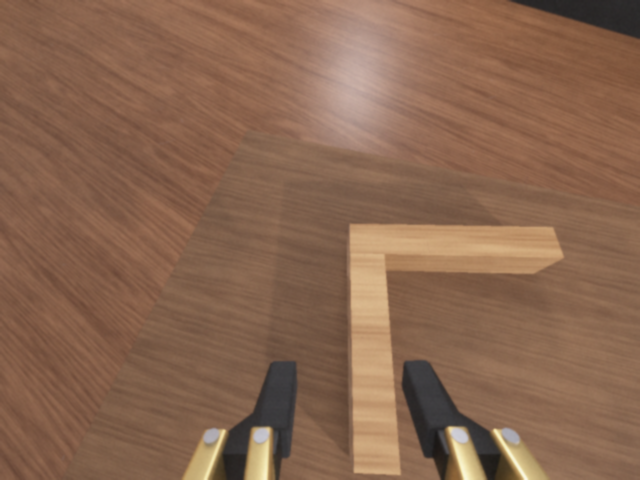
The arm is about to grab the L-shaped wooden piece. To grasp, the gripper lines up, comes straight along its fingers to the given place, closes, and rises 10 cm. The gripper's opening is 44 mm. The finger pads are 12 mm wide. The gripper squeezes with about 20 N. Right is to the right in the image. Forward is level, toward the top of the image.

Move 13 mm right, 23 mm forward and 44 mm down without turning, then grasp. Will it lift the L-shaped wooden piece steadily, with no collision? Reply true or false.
true

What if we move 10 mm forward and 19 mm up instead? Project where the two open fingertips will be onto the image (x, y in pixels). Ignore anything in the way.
[293, 342] and [410, 341]
